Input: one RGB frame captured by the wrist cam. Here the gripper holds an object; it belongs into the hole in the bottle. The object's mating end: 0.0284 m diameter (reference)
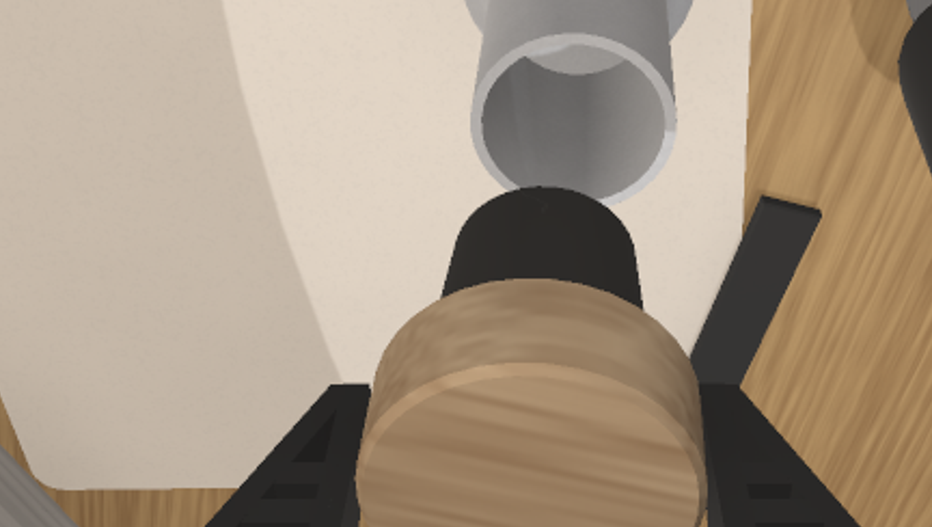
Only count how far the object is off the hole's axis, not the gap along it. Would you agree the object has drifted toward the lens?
No
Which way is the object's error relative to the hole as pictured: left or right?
Left
